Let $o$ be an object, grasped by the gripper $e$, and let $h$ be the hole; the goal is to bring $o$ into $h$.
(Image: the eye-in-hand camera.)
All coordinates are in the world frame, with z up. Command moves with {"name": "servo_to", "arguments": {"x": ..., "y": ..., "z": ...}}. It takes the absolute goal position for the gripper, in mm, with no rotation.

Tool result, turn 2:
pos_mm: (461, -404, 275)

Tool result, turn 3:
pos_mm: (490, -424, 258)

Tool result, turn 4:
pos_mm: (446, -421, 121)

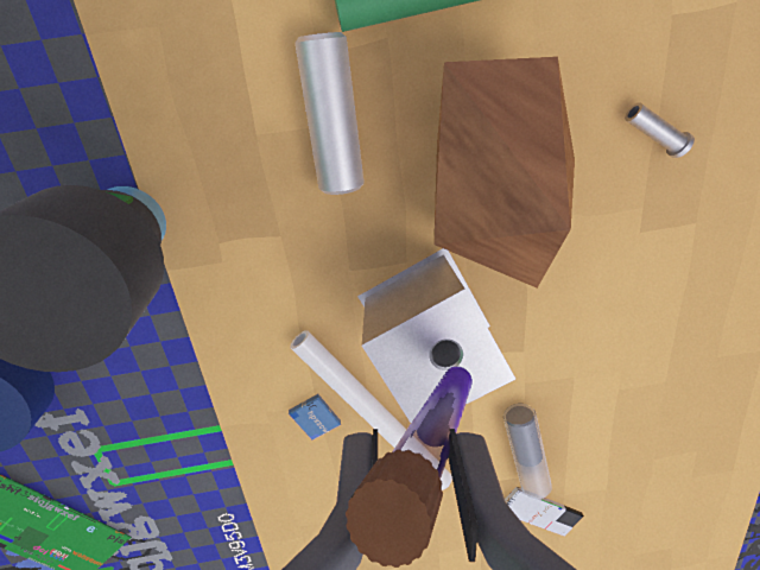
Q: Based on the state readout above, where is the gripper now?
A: (446, -421, 121)
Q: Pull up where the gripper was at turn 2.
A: (461, -404, 275)
